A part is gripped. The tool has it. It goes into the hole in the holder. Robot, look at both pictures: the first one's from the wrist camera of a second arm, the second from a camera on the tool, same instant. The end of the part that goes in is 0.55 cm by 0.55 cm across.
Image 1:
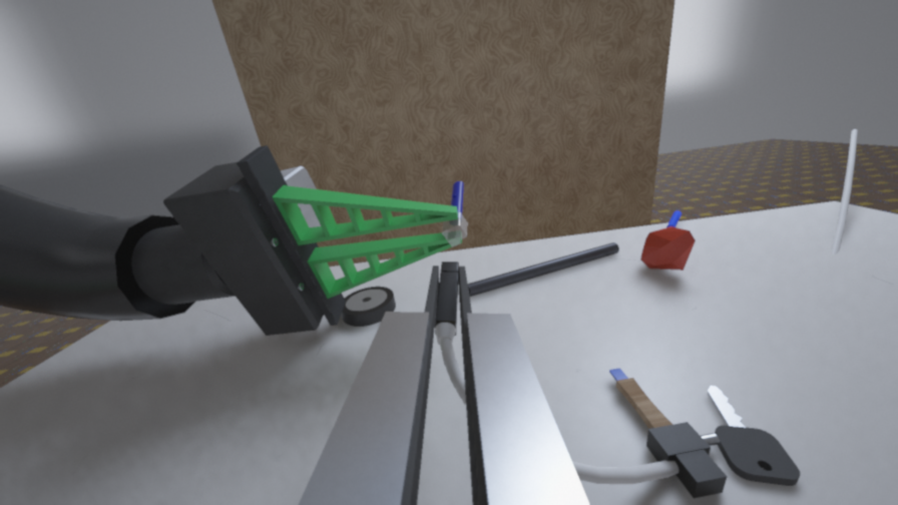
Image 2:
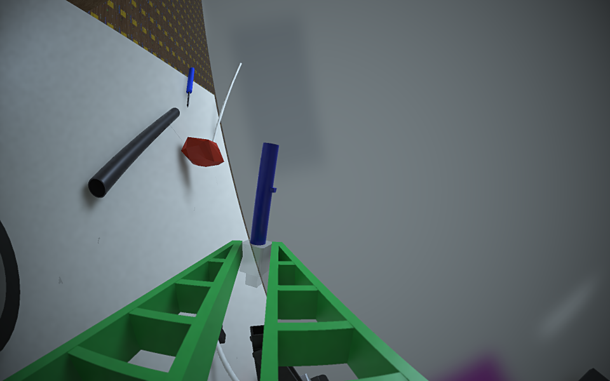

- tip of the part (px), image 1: (453, 242)
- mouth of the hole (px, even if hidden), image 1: (450, 268)
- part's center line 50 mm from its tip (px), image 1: (457, 193)
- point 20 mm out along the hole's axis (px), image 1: (451, 246)
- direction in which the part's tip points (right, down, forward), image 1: [-0.06, 0.69, -0.72]
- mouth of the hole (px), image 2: (259, 330)
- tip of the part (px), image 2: (253, 284)
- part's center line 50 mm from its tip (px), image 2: (267, 169)
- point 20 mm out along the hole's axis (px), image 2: (256, 294)
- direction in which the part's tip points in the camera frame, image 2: [-0.15, 0.99, 0.07]
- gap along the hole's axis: 2.50 cm
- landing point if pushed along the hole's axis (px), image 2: (257, 329)
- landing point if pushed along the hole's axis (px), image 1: (452, 269)

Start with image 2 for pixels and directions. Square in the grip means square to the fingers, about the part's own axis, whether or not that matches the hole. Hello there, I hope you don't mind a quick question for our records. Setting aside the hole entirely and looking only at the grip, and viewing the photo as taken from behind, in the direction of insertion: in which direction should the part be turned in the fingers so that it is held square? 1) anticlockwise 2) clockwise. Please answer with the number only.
1

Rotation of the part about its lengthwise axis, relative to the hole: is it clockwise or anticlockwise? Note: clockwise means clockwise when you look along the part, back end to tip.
clockwise

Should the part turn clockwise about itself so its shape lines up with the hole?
no

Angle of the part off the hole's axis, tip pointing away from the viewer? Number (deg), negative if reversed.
-1.2

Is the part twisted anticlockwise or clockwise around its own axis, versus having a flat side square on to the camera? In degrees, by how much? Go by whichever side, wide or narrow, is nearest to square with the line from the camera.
Hard to tell from this view: somewhere between 31.0° clockwise and 4.0° anticlockwise. I'd look again from closer, or from another side.

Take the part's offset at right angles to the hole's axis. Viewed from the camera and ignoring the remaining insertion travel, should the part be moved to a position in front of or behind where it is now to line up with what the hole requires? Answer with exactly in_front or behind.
in_front

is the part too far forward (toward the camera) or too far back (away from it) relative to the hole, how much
too far back, 0.9 mm

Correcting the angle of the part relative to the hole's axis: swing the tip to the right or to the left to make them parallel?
right

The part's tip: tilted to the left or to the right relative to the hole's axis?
left

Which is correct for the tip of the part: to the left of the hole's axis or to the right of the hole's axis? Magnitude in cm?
left, 0.07 cm

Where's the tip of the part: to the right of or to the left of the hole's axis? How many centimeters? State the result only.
left, 0.07 cm

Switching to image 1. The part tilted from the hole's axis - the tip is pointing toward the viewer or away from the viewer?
away

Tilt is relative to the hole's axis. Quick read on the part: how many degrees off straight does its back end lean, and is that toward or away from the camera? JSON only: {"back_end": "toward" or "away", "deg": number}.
{"back_end": "toward", "deg": 9.2}
